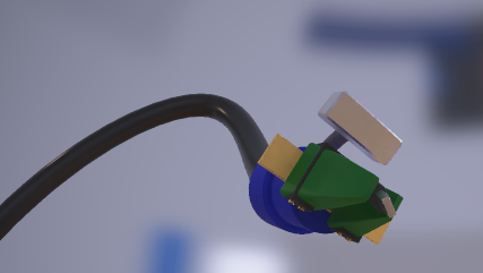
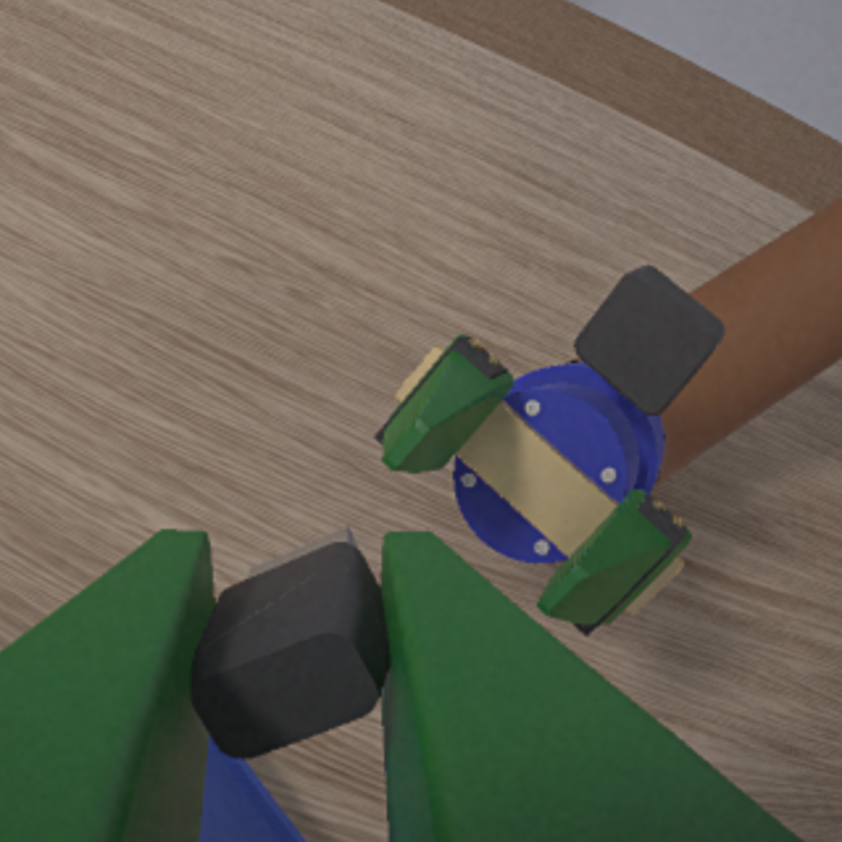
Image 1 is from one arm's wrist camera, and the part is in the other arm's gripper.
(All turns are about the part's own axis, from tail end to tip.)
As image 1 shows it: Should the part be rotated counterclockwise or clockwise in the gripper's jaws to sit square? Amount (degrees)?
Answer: counterclockwise, 26 degrees
